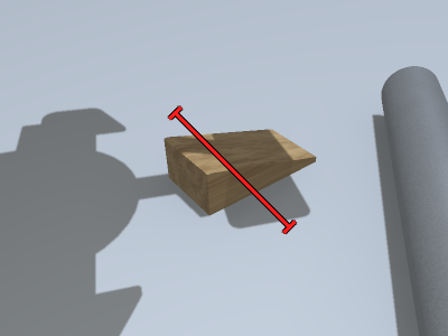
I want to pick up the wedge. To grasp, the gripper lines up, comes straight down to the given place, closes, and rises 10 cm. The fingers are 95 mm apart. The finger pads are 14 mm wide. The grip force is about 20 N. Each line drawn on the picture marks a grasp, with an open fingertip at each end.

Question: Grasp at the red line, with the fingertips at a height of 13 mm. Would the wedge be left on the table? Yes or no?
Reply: No
